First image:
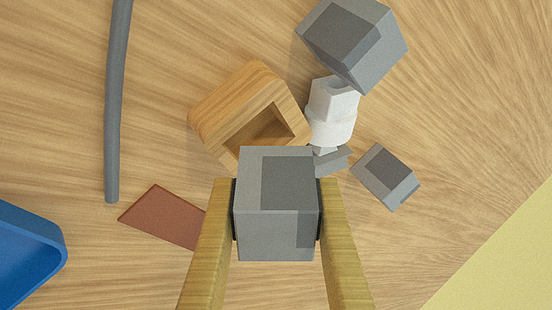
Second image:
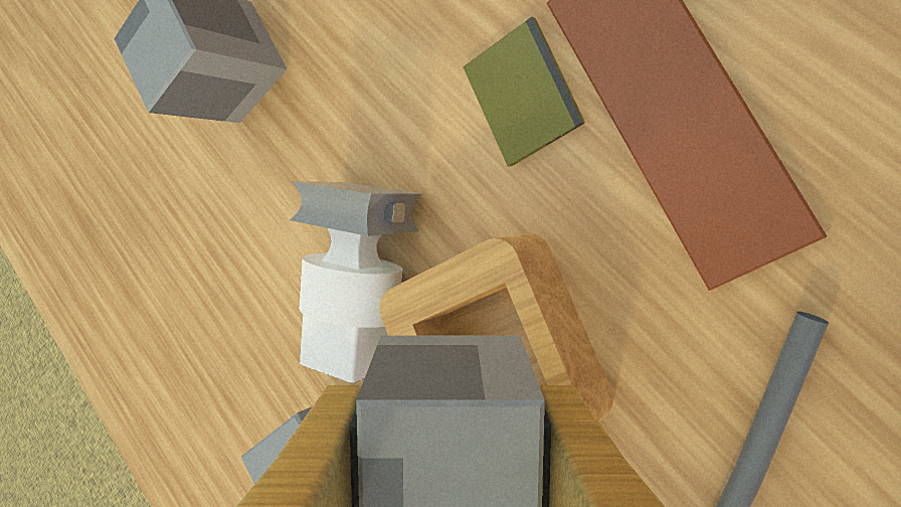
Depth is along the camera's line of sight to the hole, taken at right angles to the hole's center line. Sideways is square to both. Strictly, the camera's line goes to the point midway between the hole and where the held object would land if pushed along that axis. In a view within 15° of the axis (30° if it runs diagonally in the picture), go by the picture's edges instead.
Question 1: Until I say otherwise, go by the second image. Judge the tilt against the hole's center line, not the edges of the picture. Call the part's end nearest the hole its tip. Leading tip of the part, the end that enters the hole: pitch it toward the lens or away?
Toward the lens
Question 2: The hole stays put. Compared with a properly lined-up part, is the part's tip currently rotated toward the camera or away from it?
The tip is rotated 26° away from the camera.
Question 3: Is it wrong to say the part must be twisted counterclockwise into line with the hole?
No
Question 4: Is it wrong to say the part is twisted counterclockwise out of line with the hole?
Yes
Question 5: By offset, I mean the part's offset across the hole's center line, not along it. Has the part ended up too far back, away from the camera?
No
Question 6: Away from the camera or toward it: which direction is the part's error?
Toward the camera.
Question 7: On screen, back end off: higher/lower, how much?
Lower, 19°
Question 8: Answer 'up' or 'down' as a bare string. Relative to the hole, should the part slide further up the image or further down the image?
up
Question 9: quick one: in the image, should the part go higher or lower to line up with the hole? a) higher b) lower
a
